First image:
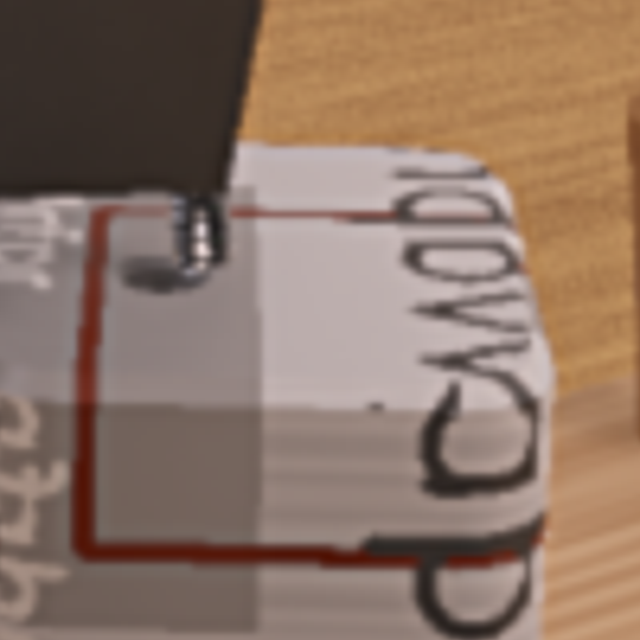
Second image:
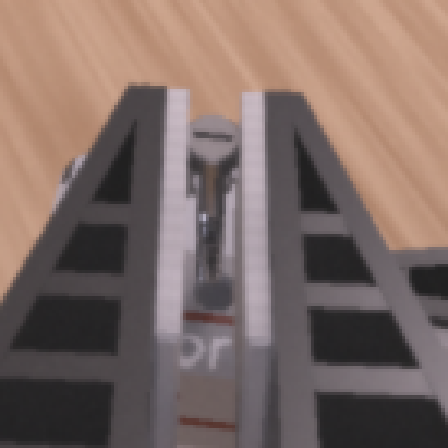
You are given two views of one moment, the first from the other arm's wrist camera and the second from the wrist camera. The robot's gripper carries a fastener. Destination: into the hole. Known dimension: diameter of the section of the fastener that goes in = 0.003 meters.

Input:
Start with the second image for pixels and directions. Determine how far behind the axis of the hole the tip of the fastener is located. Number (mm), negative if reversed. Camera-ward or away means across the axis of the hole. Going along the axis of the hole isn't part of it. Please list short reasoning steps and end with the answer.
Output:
The second image: tip at (209, 273), hole at (216, 292)
The first image: tip at (203, 262), hole at (161, 273)
Let g be the gap along the axis, d the offset away from the second image's camera, and s the offset to the right in the second image
s ≈ -0.8 mm
In the second image it looks 1.8 mm out along the axis: 0.63 g + 0.77 d = 1.8
In the first image it looks 0.6 mm out along the axis: 0.92 g + 0.03 d - 0.38 s = 0.6
Solving: g = 0.3 mm, d = 2.1 mm
=> +2.1

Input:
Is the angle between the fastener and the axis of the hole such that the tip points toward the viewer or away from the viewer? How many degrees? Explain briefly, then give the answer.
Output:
Tip at (209, 273)
20 mm back along its center line: (212, 146)
If it were straight, that would be at (214, 131)
The difference has a component of 14.7 px toward the viewer
At about 7.76 px/mm, that's 14.7 / 7.76 = 1.9 mm
Its tail end leans asin(1.9 / 20) = 5° that way, so its tip points away from the viewer
=> Away, 5 degrees
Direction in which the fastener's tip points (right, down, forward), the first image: [0.08, 0.97, 0.22]
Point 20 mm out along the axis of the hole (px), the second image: (222, 150)
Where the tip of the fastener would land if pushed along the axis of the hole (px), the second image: (209, 274)
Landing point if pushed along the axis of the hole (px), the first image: (203, 266)

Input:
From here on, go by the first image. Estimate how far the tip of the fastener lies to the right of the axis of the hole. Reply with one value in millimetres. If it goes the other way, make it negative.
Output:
+2.1
